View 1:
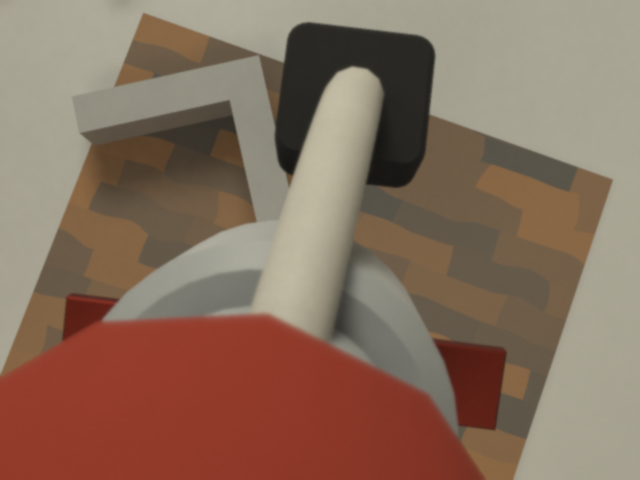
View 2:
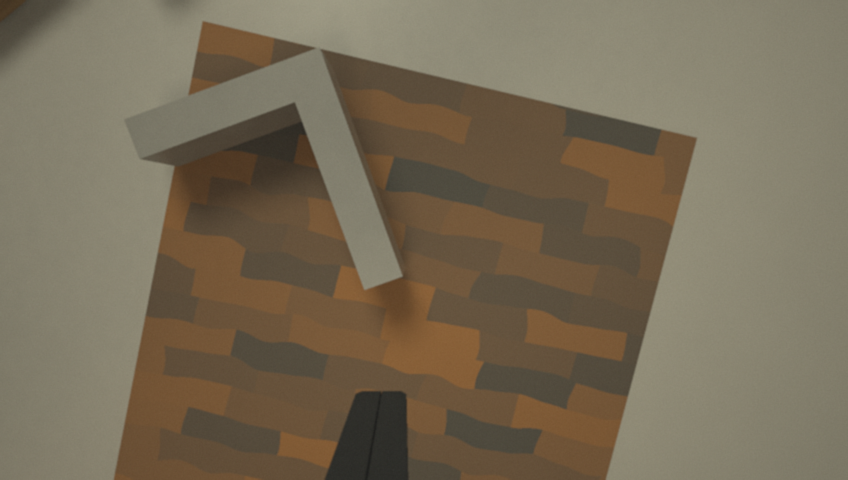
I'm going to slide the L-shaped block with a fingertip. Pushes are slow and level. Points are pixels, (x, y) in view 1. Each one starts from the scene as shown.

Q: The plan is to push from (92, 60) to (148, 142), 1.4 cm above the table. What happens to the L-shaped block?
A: It slides, and turns counterclockwise by about 20° (seen from above).

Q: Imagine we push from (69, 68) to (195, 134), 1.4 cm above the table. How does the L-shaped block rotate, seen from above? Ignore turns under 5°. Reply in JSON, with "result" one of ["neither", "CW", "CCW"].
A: {"result": "CCW"}

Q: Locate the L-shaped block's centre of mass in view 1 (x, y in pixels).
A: (220, 144)

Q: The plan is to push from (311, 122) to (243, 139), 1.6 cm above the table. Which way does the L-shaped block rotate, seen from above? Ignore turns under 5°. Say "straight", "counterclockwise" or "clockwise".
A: straight

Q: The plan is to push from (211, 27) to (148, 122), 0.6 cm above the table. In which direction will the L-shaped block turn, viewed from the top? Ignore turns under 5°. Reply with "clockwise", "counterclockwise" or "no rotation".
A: counterclockwise

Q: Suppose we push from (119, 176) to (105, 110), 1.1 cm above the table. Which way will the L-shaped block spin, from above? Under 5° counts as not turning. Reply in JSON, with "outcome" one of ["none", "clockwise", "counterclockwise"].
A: {"outcome": "clockwise"}

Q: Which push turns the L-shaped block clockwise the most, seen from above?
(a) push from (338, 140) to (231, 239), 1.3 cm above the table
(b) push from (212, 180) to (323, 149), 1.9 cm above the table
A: (a)

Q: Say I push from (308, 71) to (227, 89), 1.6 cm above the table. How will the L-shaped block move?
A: It slides, and turns counterclockwise by about 20° (seen from above).

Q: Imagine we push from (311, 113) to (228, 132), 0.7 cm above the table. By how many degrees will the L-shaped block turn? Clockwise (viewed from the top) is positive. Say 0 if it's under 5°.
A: -6
